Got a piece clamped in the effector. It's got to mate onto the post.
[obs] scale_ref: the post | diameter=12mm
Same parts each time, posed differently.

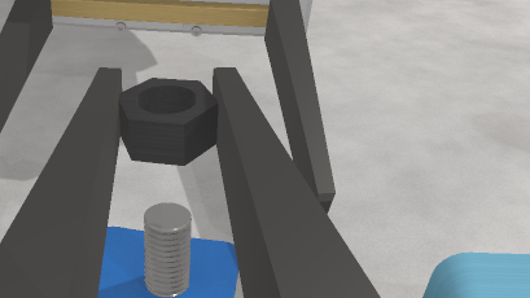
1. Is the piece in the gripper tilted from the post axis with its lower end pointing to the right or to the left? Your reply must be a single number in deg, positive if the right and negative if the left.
2
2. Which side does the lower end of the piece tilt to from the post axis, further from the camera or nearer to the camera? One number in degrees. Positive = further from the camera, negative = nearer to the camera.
3
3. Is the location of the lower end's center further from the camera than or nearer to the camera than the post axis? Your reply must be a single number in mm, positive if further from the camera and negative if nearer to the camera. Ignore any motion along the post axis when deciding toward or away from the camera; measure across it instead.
-2
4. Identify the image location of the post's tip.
[167, 215]
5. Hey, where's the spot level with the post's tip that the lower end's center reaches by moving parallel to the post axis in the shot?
[167, 221]

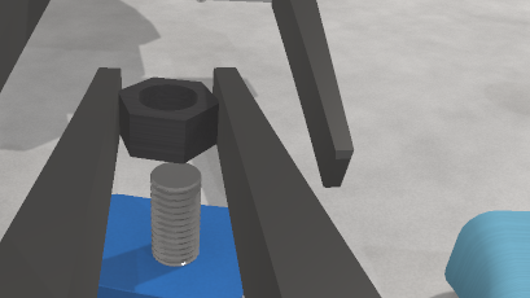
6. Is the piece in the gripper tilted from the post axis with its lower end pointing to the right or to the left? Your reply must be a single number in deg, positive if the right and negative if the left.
-1
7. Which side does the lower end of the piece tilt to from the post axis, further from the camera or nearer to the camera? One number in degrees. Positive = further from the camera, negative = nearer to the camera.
-1
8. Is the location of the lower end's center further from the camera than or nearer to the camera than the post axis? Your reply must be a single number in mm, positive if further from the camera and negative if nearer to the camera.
0
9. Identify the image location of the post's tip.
[175, 174]
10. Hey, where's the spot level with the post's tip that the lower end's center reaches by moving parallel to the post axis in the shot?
[167, 174]
